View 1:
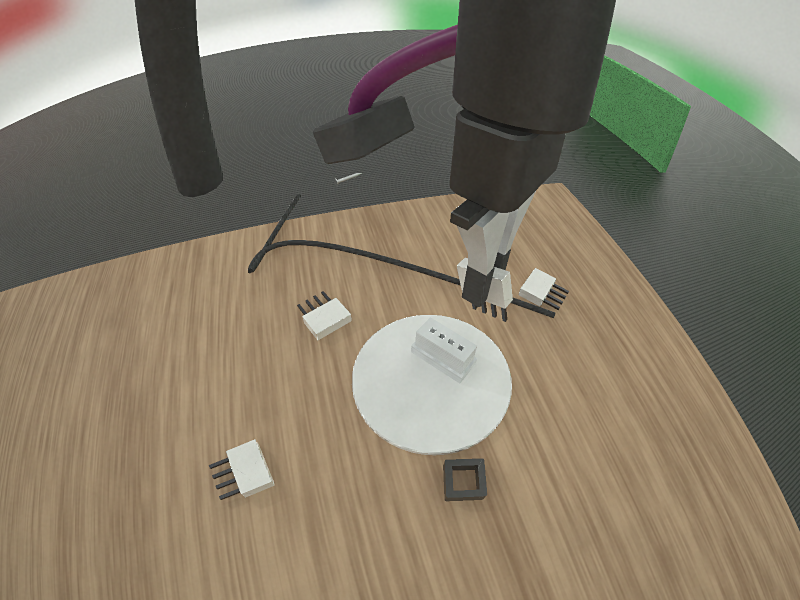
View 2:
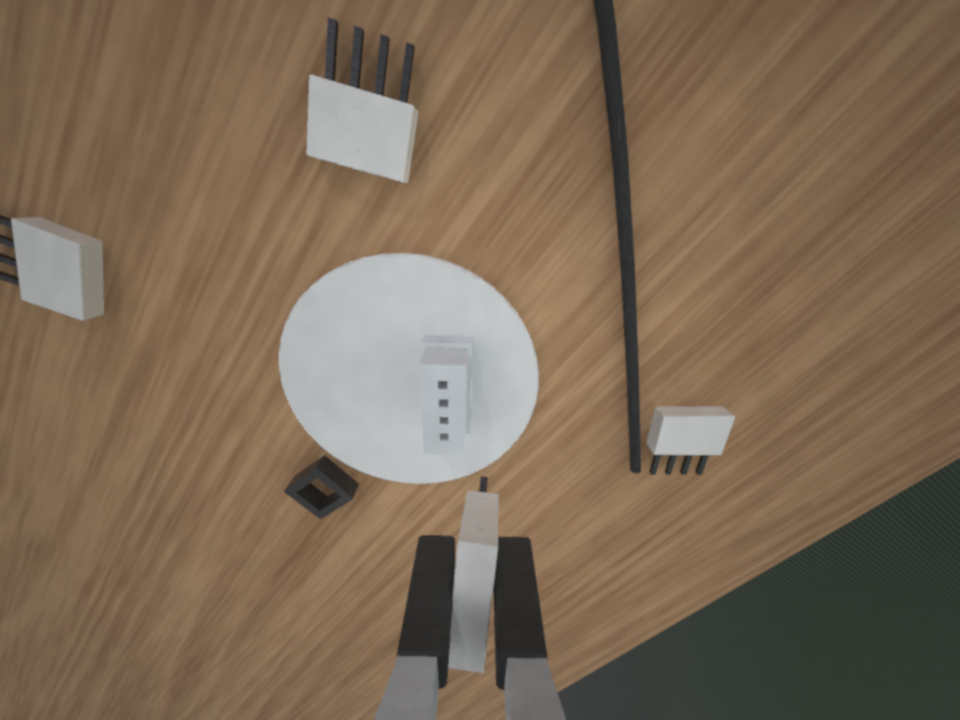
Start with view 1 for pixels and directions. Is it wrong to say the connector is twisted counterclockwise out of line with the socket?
Yes
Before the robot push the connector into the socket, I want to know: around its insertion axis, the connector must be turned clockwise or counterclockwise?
Counterclockwise
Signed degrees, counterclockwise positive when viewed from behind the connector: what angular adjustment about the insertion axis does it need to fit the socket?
+4
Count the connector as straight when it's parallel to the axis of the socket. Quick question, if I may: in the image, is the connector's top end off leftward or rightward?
It is off 17° leftward.
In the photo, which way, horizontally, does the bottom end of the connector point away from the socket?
Right
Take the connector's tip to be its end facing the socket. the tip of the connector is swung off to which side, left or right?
right
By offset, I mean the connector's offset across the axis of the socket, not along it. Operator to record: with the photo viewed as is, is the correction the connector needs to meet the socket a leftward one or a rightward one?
Leftward
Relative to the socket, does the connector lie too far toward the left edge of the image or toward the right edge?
It lies too far toward the right edge.
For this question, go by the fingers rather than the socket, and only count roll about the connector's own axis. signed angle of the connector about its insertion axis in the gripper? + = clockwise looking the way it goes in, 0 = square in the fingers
+4°
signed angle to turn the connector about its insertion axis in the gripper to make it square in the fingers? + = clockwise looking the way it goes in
-4°
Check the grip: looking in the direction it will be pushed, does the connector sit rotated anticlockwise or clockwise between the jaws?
It sits rotated clockwise between the jaws.
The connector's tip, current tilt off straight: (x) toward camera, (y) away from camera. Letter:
x
